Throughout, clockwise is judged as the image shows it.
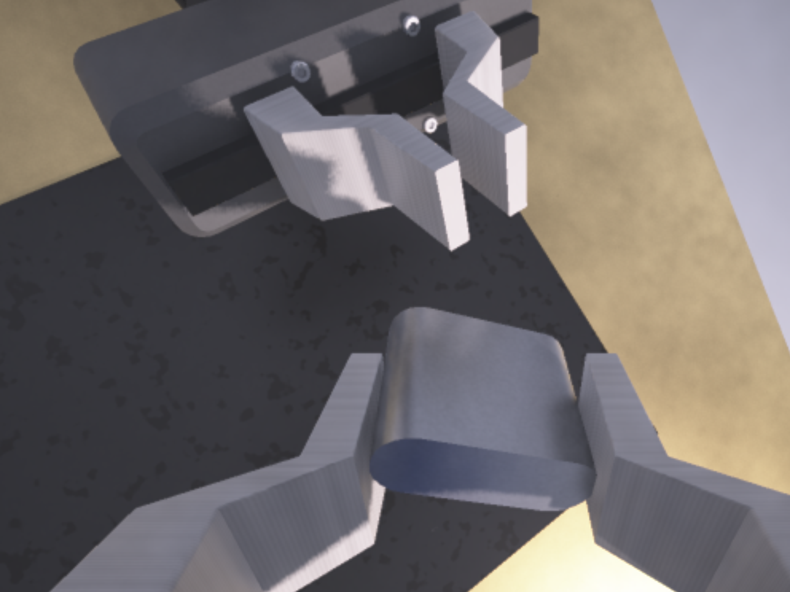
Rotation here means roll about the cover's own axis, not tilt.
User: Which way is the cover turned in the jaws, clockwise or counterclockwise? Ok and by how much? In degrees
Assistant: Clockwise, 18°

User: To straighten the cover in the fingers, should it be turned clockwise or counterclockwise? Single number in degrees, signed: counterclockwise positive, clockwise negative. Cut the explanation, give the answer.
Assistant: 18
